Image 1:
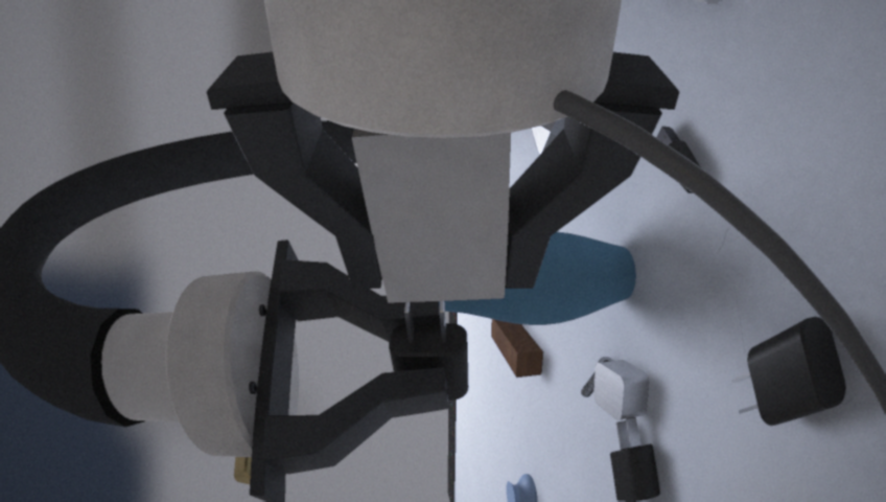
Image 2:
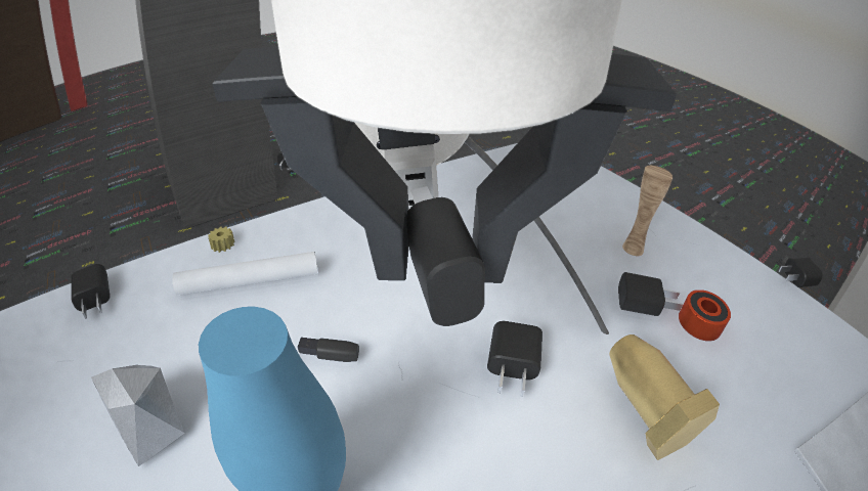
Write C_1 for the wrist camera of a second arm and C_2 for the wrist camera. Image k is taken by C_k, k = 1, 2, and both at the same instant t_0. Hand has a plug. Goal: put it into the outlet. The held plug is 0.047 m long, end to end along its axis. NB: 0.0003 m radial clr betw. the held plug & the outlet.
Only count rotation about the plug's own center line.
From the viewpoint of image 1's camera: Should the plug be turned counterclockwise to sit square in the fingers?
yes

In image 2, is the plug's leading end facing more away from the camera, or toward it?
away
